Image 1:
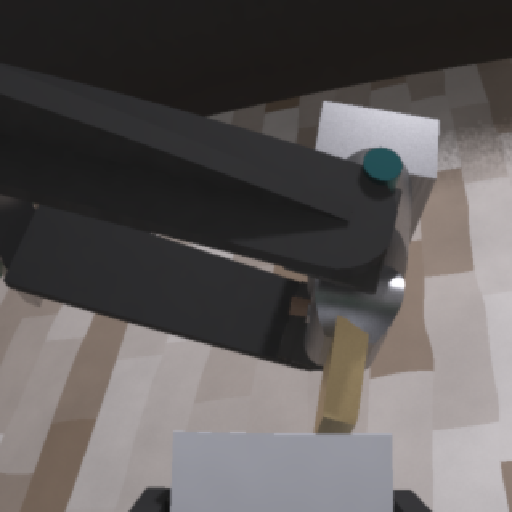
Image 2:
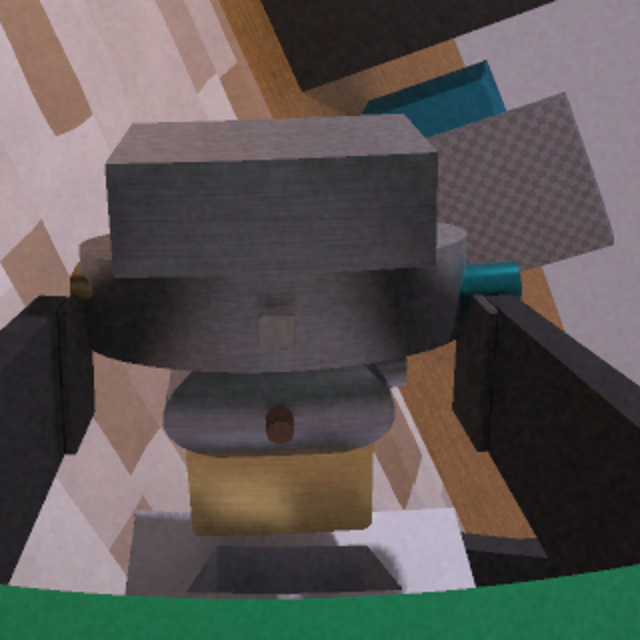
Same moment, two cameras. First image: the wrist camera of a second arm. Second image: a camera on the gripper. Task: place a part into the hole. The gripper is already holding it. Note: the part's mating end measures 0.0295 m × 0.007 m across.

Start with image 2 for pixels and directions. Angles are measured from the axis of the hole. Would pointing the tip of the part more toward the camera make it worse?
Yes
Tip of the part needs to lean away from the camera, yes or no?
Yes
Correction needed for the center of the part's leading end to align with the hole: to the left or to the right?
right
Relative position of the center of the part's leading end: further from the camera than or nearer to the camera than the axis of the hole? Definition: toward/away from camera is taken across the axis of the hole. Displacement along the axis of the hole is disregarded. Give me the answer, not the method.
further
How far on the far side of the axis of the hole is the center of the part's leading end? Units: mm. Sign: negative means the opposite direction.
+7.0
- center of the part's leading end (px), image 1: (332, 434)
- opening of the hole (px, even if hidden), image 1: (298, 453)
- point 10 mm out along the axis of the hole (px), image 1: (298, 406)
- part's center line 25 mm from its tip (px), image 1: (348, 323)
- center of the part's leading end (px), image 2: (281, 522)
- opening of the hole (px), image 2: (293, 569)
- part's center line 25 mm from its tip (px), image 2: (278, 400)
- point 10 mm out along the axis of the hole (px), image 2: (297, 531)
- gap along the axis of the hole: 4.4 mm
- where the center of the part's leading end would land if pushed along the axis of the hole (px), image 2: (280, 538)
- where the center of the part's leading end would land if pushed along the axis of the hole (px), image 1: (333, 455)
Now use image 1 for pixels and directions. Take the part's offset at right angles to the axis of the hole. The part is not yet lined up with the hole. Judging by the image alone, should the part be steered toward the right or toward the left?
Toward the left
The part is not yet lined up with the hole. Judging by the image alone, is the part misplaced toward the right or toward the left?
Toward the right
